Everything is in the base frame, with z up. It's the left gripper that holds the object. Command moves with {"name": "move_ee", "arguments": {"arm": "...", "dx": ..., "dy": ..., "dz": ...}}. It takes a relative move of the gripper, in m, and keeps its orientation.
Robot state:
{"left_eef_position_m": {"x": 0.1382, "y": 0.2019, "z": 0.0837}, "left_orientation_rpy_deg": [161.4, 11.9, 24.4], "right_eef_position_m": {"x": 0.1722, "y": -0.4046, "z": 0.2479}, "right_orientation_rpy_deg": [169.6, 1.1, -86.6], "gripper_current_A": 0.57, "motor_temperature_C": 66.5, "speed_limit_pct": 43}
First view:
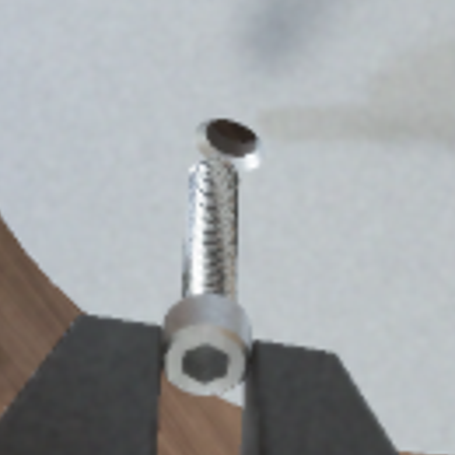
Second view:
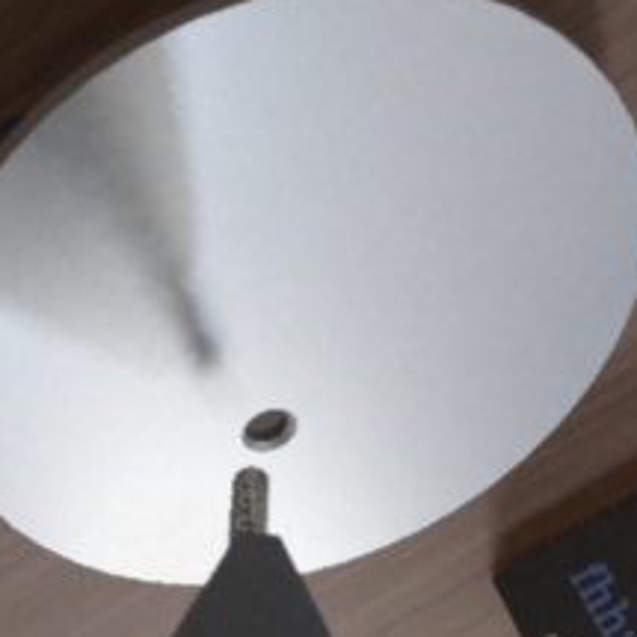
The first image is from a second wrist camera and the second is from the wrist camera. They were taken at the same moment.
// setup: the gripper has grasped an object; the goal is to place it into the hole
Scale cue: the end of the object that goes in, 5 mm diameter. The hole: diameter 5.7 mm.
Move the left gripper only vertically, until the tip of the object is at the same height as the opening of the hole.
{"name": "move_ee", "arguments": {"arm": "left", "dx": 0.0000, "dy": 0.0000, "dz": -0.0084}}
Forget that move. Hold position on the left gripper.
{"name": "move_ee", "arguments": {"arm": "left", "dx": 0.0000, "dy": 0.0000, "dz": 0.0000}}
